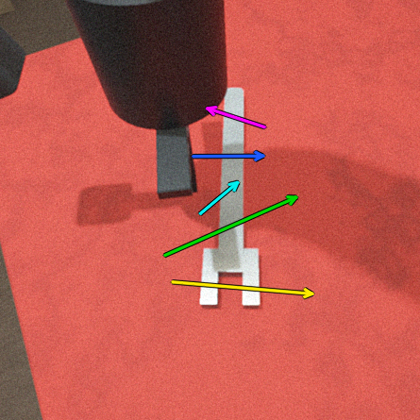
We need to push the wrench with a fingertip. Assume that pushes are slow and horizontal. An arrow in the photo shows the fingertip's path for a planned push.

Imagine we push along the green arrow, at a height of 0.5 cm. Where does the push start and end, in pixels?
From (165, 255) to (295, 197)

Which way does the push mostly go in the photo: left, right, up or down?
right

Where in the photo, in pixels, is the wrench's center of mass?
(232, 189)

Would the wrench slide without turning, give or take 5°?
No
